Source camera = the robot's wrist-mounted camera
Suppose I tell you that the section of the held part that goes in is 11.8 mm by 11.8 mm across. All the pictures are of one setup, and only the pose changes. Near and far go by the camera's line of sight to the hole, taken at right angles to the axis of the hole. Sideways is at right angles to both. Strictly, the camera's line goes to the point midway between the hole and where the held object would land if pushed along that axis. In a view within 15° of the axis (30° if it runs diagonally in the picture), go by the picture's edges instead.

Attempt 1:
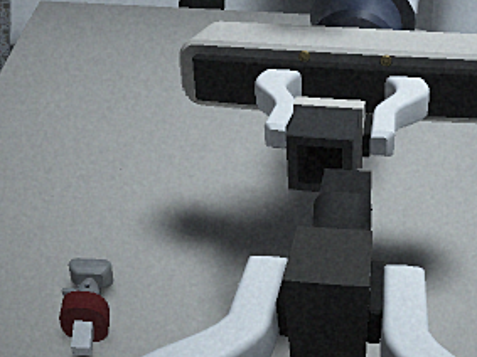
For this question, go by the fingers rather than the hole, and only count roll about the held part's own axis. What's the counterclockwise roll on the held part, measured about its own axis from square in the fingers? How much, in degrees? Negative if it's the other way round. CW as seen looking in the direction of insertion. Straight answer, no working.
0
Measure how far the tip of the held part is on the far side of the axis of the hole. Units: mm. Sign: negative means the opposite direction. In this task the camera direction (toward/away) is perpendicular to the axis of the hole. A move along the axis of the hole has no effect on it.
-7.7
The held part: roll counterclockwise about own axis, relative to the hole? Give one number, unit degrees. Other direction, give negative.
0
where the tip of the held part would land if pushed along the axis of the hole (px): (354, 151)
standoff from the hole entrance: 18.9 mm

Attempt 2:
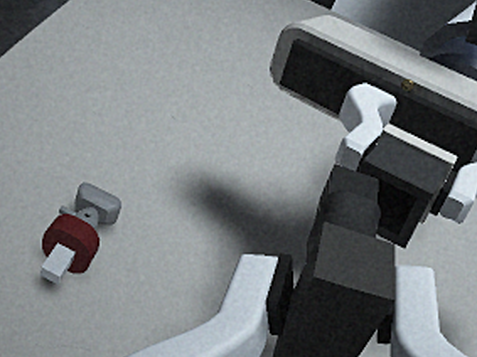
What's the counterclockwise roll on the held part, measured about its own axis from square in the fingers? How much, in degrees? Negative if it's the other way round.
-19
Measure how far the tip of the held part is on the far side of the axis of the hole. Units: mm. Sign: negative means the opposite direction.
-0.4
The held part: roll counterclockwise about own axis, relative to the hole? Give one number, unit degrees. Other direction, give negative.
-1
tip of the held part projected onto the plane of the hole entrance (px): (354, 181)
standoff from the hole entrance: 4.4 mm

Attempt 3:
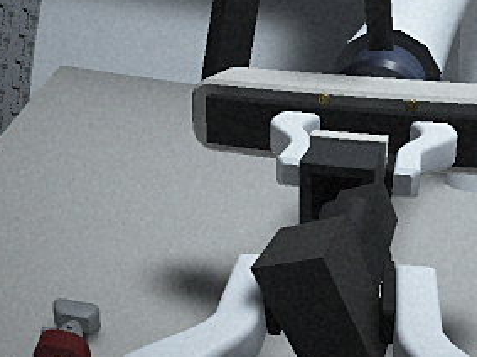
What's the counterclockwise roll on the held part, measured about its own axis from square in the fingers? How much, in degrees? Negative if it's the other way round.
+22
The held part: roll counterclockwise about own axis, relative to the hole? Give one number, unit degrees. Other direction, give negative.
+22
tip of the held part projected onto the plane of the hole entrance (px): (370, 201)
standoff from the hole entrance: 1.7 mm

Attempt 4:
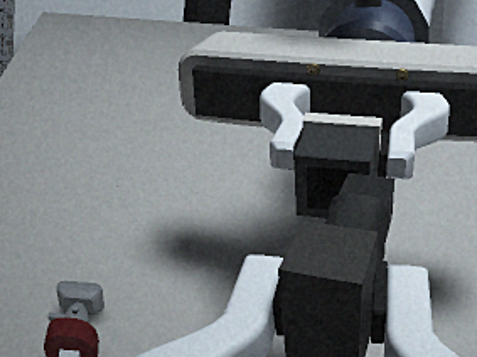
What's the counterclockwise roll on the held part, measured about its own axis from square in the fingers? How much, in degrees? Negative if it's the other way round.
0
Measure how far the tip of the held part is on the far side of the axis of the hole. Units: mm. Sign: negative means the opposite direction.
-3.0
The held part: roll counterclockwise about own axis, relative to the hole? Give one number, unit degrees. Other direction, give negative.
0
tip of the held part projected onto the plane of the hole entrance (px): (371, 188)
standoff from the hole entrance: 2.9 mm

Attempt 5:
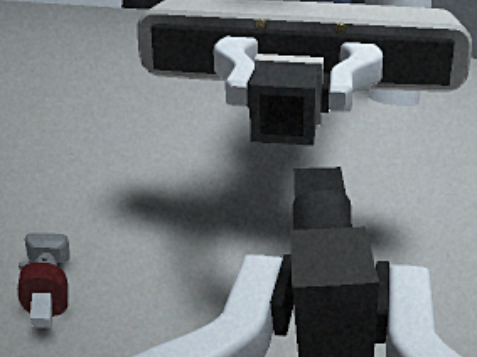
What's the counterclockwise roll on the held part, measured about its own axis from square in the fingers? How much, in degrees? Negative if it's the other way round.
0
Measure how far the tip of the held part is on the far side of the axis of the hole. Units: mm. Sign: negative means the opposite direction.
+4.1
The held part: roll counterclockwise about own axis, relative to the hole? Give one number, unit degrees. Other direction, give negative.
+2
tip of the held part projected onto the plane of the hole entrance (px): (321, 135)
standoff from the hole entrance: 28.5 mm

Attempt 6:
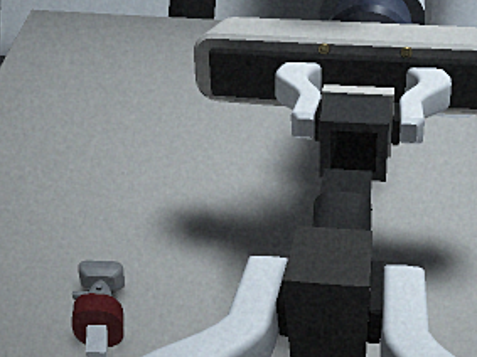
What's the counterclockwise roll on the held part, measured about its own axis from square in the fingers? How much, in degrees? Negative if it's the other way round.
0
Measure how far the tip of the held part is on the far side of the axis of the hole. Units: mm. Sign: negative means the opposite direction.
0.0
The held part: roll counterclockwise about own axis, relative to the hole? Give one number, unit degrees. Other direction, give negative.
0
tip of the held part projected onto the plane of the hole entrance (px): (353, 152)
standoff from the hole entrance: 19.5 mm

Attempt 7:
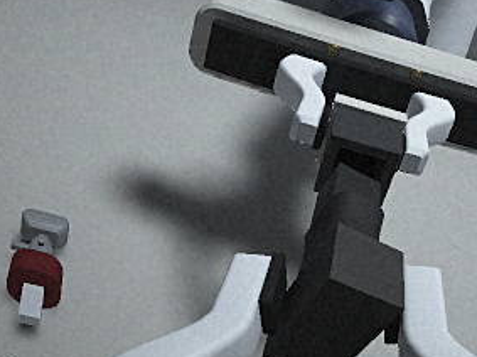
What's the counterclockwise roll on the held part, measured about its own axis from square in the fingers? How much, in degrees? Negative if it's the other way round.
-28
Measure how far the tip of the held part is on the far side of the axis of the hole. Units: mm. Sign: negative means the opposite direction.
-1.6
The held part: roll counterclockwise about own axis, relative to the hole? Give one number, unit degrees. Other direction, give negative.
-13
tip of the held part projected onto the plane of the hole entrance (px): (351, 168)
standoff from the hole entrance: 10.0 mm

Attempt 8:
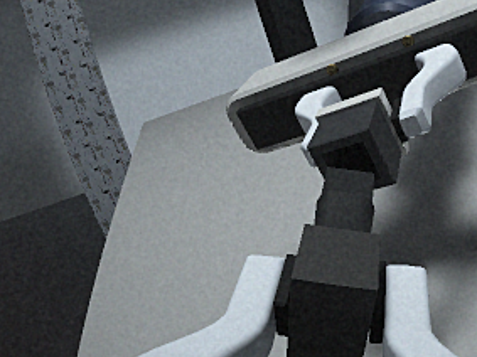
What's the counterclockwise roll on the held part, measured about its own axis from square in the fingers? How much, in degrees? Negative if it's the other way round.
-6
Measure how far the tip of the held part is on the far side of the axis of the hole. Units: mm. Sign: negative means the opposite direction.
-4.5
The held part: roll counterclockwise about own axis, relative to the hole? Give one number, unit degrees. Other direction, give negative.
-31
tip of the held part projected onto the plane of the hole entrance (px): (358, 155)
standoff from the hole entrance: 16.3 mm
